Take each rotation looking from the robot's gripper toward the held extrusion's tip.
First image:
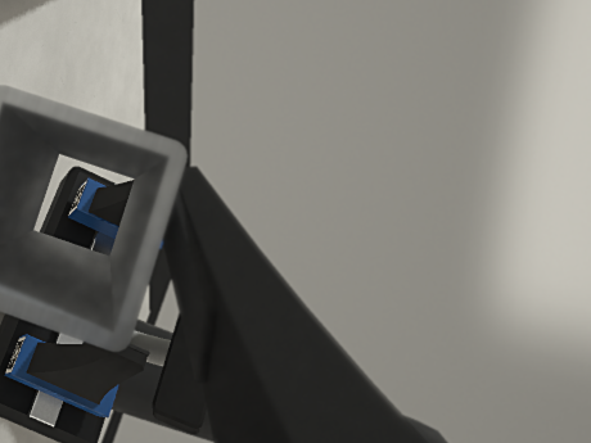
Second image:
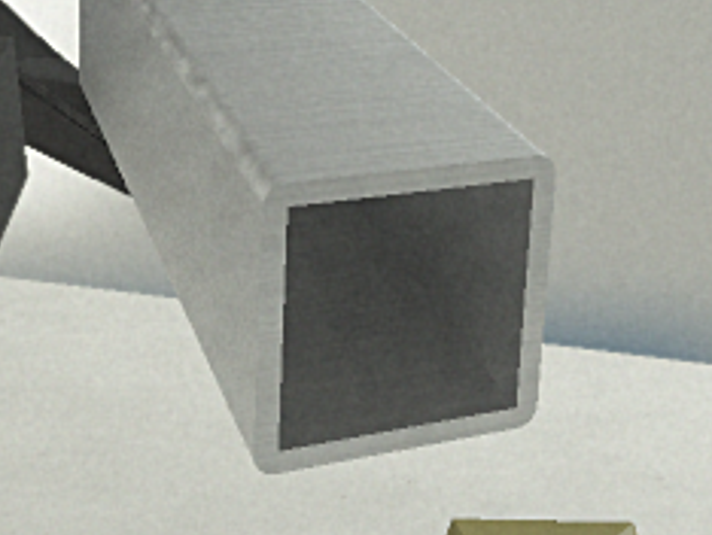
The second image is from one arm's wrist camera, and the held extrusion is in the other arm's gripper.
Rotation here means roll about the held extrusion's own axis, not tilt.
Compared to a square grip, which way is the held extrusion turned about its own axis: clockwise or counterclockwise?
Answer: clockwise
